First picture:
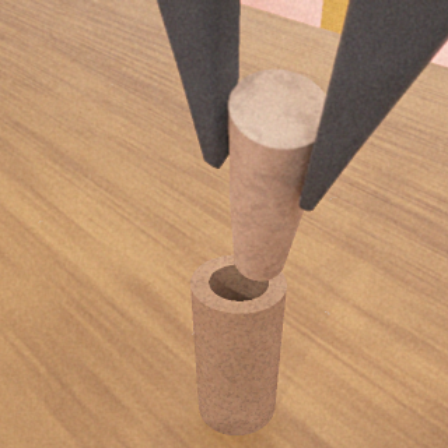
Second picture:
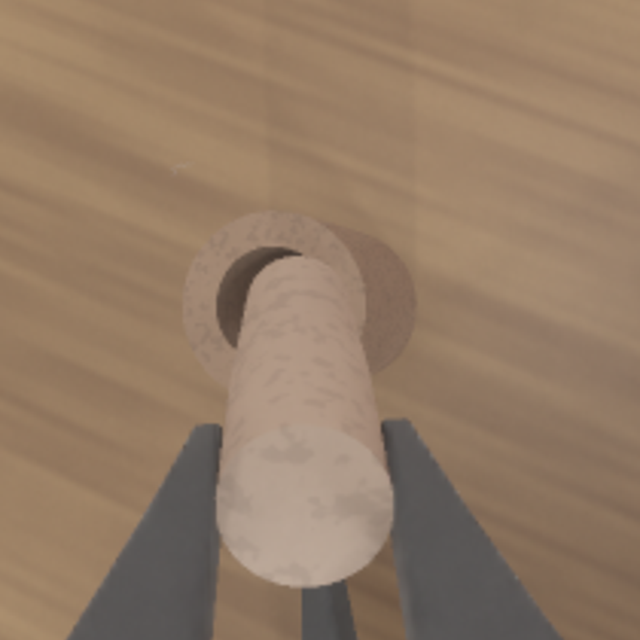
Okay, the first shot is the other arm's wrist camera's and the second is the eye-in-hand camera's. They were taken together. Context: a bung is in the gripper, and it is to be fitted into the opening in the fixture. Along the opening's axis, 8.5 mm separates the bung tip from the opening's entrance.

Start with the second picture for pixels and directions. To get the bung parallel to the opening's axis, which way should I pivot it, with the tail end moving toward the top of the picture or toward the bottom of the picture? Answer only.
Up
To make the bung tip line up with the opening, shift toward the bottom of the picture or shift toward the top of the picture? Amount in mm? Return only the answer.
0.2 mm down
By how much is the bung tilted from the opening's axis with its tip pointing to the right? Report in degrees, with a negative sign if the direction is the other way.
-12.1
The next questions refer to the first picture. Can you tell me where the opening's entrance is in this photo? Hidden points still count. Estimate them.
[239, 282]
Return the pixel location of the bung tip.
[259, 258]
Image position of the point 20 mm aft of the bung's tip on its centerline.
[267, 204]
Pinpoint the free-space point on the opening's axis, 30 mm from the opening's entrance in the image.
[240, 160]
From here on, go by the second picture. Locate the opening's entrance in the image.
[272, 305]
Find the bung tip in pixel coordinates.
[297, 304]
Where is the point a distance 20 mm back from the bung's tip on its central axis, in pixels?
[300, 381]
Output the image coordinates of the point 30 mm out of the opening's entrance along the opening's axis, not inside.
[202, 305]
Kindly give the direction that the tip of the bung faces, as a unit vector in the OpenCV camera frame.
[0.00, -0.22, 0.97]
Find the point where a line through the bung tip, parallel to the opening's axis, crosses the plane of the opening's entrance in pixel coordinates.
[313, 304]
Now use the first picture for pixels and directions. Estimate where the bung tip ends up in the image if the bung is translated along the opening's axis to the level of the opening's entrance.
[258, 287]
